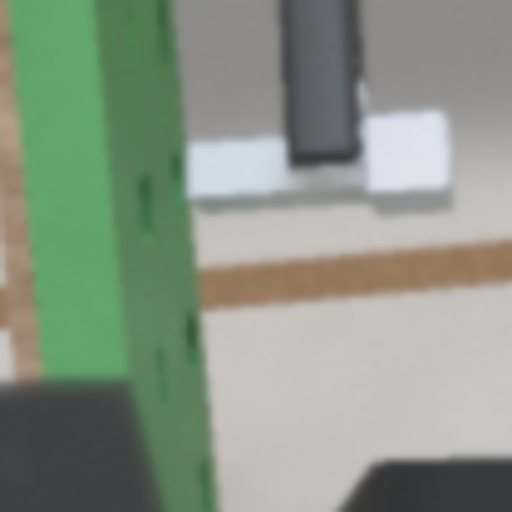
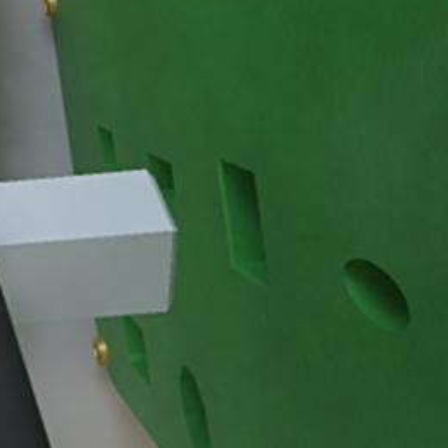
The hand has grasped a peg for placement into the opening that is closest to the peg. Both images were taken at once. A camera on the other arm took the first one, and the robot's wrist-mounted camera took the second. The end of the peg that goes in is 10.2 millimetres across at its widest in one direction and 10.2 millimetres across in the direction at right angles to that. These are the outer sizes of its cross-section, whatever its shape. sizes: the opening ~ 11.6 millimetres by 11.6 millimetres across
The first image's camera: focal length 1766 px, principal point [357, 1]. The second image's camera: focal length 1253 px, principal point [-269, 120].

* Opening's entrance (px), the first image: [147, 207]
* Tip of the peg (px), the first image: [193, 180]
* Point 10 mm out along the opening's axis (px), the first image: [200, 203]
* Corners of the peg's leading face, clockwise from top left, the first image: [187, 149], [199, 165], [198, 210], [186, 194]
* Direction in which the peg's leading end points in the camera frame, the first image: [-0.99, 0.08, 0.14]
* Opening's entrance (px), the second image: [242, 221]
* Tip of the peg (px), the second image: [163, 239]
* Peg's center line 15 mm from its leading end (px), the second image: [12, 251]
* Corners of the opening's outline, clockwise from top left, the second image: [217, 159], [253, 174], [268, 288], [231, 264]
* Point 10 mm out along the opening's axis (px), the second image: [144, 236]
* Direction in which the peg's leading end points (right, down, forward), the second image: [0.99, -0.10, -0.09]
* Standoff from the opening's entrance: 9.2 mm
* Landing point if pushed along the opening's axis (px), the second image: [255, 225]
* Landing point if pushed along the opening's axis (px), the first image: [144, 184]
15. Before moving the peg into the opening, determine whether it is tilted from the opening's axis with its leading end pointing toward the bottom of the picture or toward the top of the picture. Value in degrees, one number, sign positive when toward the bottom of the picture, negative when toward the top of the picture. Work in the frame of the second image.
4
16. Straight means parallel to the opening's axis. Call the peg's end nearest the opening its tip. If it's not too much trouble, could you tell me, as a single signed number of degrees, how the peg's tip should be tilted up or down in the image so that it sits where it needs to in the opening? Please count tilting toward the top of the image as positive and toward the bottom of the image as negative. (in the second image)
+4°
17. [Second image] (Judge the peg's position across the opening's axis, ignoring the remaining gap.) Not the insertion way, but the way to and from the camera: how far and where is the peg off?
4.4 mm too close to the camera
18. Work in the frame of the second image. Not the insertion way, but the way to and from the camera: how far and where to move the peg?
4.4 mm farther from the camera
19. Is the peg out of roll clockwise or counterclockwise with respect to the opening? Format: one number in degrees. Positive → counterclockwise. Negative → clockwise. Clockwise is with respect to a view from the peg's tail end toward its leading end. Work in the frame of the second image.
-27
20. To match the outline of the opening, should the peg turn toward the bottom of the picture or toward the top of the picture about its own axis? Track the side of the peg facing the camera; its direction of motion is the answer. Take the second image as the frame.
Up
